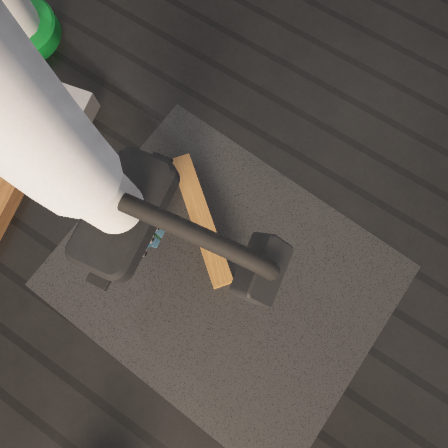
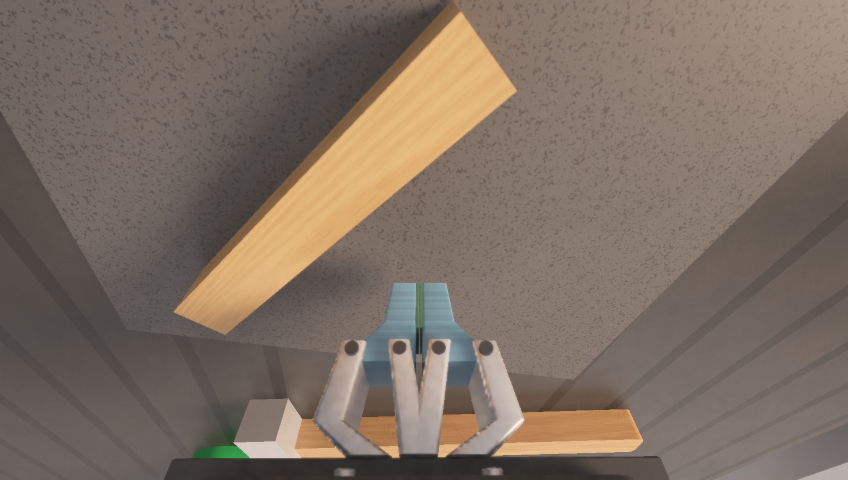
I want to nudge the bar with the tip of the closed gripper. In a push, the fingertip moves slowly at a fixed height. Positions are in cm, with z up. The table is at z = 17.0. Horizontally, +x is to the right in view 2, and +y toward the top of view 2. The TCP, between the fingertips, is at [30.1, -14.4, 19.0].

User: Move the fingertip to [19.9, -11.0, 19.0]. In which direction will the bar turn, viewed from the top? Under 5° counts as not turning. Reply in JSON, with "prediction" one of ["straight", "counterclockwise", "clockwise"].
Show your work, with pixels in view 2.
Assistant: The push goes from [419, 299] to [110, 233].
In view 2, it goes mostly left.
The center of mass is at [312, 206]. Projected to the push's height, it's at [306, 220].
The push's line passes below the center of mass.
Pushing left, below the center of mass, turns it clockwise.
Answer: {"prediction": "clockwise"}

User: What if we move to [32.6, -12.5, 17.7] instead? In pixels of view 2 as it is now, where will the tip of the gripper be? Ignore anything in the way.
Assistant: [481, 240]

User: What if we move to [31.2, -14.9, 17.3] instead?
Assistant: [443, 276]

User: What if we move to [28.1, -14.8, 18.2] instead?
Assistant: [372, 289]

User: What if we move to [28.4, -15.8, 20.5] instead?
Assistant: [376, 352]

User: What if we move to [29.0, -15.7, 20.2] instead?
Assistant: [393, 341]

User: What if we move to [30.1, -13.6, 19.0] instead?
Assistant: [419, 284]
